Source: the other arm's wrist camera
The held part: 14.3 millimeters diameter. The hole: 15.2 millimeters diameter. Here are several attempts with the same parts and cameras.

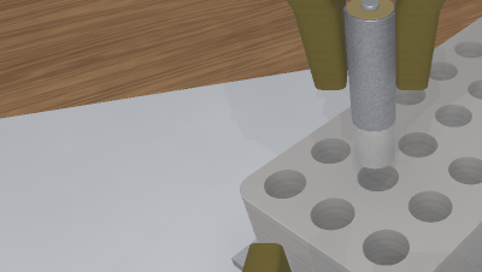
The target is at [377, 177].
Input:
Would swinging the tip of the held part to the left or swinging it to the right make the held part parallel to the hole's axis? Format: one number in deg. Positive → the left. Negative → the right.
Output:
-1
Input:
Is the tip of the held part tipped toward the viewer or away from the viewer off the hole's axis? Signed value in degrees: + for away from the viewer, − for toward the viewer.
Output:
0
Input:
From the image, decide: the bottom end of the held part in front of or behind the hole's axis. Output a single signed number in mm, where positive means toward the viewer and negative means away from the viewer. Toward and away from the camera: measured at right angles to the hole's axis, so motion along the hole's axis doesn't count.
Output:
-1.4
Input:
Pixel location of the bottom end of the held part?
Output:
[375, 156]
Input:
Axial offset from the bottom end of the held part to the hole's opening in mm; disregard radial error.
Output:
8.4 mm

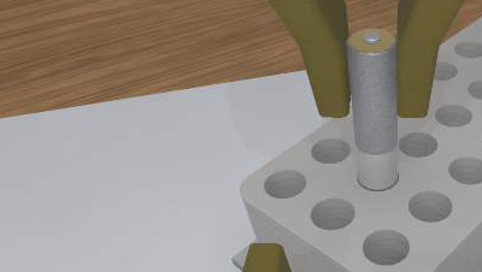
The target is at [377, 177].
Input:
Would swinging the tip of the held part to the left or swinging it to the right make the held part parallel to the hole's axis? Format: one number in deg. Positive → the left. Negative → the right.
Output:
0
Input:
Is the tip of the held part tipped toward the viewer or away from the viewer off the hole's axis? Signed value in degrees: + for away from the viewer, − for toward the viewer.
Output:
0
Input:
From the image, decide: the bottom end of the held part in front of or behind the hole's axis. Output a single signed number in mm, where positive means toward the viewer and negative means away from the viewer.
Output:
0.0
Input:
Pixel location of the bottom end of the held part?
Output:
[377, 176]
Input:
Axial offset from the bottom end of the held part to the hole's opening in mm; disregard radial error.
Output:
0.1 mm

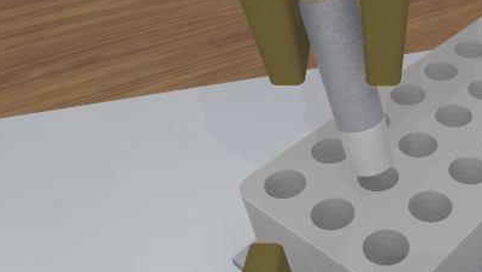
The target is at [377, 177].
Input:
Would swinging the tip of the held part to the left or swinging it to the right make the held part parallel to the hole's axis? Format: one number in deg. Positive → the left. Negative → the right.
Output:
11
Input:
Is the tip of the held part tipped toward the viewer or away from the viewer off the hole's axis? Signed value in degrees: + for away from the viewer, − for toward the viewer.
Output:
-8
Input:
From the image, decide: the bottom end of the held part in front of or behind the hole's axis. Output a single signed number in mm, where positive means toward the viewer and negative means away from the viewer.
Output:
13.5
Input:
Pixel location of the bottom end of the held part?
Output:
[372, 164]
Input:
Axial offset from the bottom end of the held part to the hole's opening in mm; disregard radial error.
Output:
17.5 mm

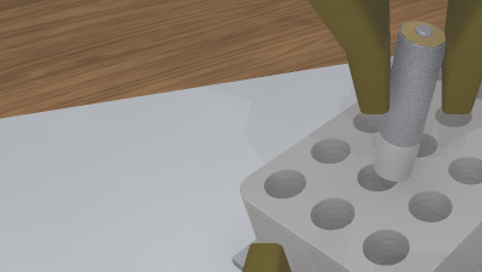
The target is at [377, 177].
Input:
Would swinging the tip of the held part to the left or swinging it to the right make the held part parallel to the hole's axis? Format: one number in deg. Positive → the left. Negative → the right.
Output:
-10
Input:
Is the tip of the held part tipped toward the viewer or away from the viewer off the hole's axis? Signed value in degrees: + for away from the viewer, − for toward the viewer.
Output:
1
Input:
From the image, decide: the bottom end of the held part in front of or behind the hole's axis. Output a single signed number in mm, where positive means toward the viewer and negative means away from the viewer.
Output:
-2.8
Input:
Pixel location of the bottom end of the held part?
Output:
[392, 168]
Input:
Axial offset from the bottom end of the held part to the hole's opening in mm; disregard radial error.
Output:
1.3 mm

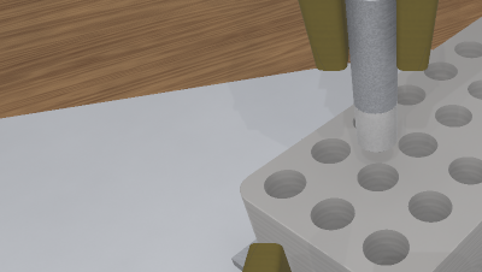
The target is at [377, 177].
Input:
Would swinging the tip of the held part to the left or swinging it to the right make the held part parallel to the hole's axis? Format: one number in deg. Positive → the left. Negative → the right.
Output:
0
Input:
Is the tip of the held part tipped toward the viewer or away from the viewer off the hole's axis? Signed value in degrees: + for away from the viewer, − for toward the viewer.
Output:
0
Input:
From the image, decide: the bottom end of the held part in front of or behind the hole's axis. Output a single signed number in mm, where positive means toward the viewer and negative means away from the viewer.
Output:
-7.0
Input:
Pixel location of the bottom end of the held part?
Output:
[377, 139]
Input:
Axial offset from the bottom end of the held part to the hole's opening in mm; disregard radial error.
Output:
10.9 mm

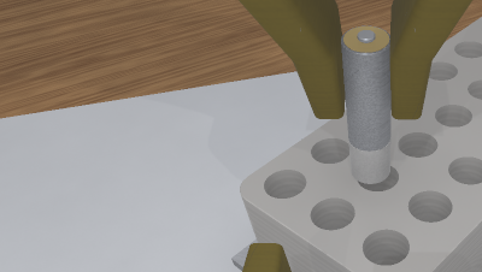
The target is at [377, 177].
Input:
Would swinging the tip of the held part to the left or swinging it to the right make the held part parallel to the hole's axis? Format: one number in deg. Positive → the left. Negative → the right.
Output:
-1
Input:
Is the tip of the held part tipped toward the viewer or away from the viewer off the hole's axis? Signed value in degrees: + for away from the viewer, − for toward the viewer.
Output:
3
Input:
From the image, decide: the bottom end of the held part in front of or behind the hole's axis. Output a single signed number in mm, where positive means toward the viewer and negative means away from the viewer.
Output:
-3.1
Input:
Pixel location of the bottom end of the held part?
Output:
[370, 170]
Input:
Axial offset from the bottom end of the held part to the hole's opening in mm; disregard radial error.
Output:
0.5 mm

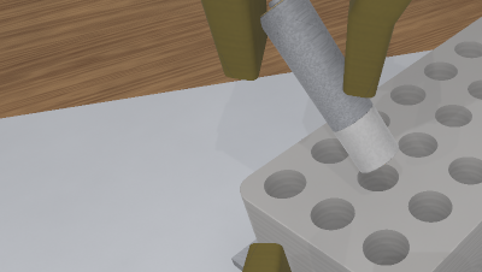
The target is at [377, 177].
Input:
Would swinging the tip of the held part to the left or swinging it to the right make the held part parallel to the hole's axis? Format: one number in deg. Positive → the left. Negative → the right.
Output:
30
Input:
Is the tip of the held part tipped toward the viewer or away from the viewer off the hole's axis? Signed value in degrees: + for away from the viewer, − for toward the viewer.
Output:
-19
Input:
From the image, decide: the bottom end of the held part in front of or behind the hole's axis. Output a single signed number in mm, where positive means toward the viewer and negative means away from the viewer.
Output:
14.3
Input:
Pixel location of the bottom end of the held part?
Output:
[379, 159]
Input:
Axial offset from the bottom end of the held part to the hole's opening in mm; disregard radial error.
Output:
19.8 mm
